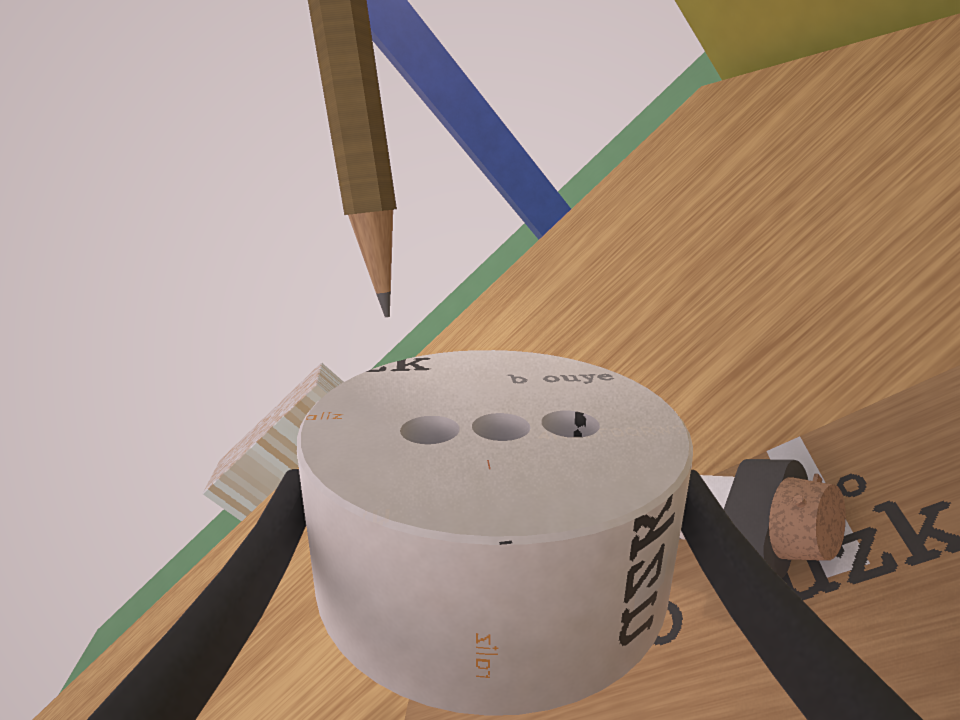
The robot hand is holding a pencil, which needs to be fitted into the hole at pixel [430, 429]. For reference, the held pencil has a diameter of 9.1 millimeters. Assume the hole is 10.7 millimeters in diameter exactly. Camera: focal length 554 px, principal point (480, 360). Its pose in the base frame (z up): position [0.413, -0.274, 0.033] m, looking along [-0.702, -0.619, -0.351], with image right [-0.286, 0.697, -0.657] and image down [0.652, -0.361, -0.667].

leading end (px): (387, 317)
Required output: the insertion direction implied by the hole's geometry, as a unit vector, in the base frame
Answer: [0.35, -0.57, -0.74]
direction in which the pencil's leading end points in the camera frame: [0.11, 0.96, 0.27]
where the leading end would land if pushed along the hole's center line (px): (392, 408)
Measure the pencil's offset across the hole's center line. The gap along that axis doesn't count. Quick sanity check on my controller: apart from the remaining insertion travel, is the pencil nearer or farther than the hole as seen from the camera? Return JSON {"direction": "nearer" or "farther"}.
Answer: {"direction": "farther"}
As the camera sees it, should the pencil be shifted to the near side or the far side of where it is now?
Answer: the near side
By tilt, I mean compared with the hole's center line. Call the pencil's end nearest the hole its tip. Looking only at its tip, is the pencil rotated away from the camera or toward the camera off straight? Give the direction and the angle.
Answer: Toward the camera, 6°
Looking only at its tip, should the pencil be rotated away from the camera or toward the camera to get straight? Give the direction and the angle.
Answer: Away from the camera, 6°
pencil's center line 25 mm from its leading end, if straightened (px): (379, 172)
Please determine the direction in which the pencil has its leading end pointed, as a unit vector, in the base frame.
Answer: [0.40, -0.44, -0.80]
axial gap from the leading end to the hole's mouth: 18.4 mm
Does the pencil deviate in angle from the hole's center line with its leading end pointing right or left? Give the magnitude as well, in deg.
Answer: right, 6 degrees
